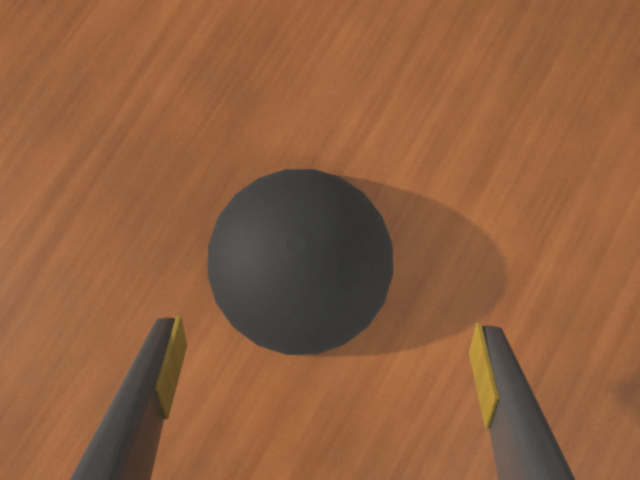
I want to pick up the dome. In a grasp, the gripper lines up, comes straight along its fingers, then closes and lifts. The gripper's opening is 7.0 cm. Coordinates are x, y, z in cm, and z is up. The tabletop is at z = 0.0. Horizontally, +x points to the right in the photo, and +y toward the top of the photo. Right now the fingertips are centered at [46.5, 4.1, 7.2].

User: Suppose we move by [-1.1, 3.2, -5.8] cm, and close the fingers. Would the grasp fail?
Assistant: No
